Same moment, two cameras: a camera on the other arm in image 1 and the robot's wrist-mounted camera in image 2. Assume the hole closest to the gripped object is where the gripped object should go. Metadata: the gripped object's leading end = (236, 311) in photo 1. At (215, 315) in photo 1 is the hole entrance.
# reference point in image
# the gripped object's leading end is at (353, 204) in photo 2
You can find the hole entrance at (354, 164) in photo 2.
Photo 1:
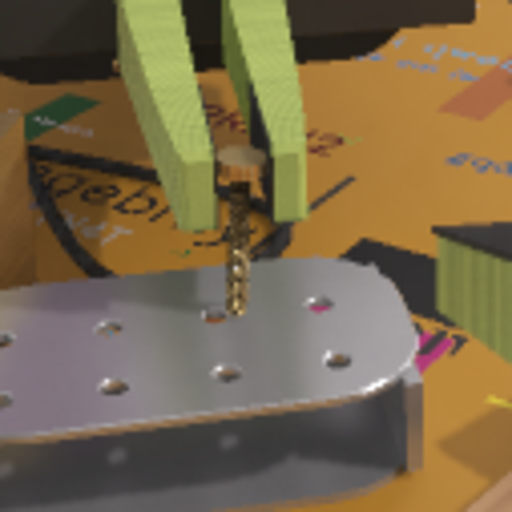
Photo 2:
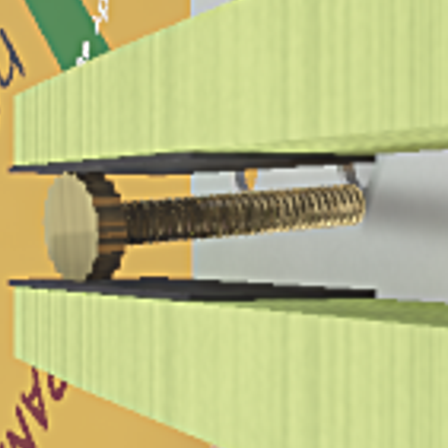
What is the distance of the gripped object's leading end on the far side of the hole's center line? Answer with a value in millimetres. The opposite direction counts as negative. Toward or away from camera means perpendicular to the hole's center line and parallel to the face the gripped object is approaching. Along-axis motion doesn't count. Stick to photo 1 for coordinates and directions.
0.6
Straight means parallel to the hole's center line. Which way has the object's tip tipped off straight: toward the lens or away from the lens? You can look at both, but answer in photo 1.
Toward the lens, by 3.1°.
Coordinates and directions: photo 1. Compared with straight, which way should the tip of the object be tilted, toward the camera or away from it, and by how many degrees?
Away from the camera, 3.1°
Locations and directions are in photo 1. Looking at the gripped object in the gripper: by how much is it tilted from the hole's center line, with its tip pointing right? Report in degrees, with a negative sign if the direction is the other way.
-4.0
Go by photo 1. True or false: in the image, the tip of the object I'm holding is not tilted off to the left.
False
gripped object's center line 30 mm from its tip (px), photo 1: (241, 157)
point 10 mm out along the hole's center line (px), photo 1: (213, 266)
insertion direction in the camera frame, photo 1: [0.01, 0.94, 0.33]
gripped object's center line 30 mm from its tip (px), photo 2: (70, 228)
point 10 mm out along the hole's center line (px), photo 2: (262, 162)
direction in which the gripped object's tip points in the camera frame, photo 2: [0.90, -0.07, 0.42]
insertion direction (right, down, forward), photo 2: [0.93, 0.00, 0.38]
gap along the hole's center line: 0.3 mm
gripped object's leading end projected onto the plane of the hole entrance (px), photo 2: (355, 204)
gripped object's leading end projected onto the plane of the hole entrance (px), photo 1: (236, 312)
